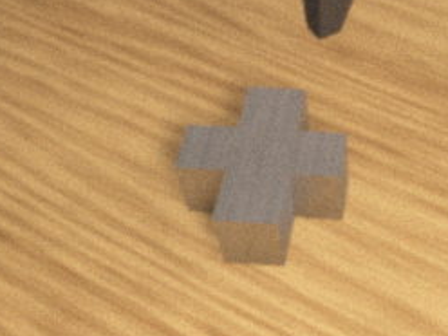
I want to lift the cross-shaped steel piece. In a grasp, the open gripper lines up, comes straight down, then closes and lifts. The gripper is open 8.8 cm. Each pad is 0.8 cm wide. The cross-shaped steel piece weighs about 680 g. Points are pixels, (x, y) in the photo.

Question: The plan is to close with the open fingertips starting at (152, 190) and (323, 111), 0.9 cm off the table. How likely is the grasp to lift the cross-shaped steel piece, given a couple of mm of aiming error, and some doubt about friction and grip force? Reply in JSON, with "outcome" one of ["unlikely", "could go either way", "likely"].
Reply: {"outcome": "could go either way"}
